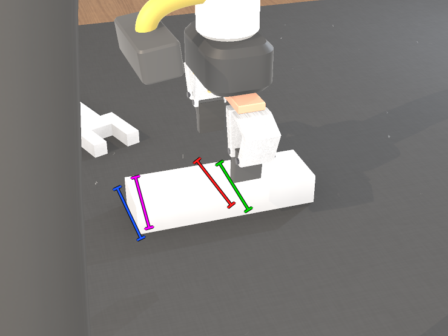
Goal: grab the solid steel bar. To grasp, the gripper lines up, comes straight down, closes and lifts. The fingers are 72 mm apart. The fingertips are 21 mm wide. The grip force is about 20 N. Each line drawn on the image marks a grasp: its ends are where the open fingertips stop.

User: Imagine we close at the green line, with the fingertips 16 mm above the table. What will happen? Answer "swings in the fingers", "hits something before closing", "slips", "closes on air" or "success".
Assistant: success
